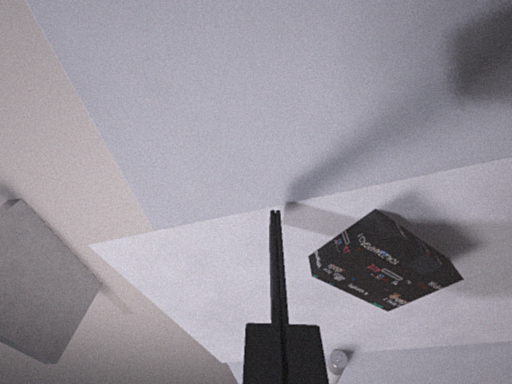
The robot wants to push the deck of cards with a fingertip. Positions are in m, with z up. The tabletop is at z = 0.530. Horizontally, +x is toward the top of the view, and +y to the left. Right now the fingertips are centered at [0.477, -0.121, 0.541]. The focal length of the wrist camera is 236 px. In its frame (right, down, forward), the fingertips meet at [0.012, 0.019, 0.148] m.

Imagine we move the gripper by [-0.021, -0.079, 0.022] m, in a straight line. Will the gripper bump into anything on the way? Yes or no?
No

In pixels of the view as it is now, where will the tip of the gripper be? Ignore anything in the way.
[404, 274]

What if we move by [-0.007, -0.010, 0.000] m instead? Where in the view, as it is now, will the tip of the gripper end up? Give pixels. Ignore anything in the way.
[289, 229]

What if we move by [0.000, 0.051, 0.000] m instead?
[193, 220]

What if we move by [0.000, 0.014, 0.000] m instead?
[251, 221]

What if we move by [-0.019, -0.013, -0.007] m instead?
[290, 233]
